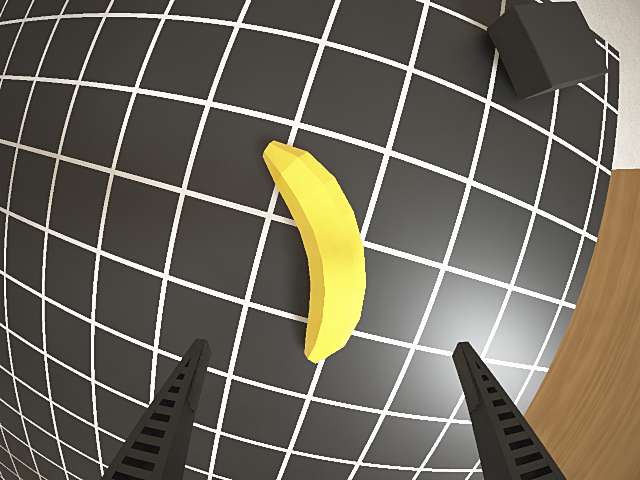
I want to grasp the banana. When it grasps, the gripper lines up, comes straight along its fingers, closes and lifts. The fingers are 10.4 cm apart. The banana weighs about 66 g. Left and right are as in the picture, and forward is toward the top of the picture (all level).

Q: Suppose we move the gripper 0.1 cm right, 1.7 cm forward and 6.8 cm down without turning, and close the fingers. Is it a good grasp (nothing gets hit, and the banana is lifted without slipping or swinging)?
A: Yes

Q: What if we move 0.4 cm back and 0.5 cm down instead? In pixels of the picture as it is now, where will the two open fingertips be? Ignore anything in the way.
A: (214, 350) and (449, 352)

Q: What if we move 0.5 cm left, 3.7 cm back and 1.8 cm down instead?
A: (218, 394) and (421, 397)

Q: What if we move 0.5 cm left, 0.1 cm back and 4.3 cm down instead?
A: (225, 312) and (416, 316)

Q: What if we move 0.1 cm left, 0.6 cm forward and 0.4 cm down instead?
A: (207, 330) and (450, 333)

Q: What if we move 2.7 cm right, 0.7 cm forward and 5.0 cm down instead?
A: (283, 296) and (464, 297)
